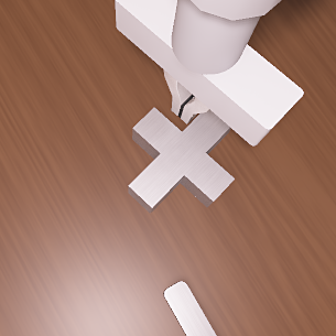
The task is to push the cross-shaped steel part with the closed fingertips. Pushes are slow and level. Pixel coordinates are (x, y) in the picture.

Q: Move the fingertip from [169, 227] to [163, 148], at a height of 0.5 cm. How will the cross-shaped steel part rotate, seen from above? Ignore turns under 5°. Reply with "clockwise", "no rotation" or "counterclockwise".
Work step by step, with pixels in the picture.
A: In the picture, it goes mostly up.
The center of mass is at [181, 158].
The push's line passes left of the center of mass.
Pushing up, left of the center of mass, turns it clockwise.
Answer: clockwise
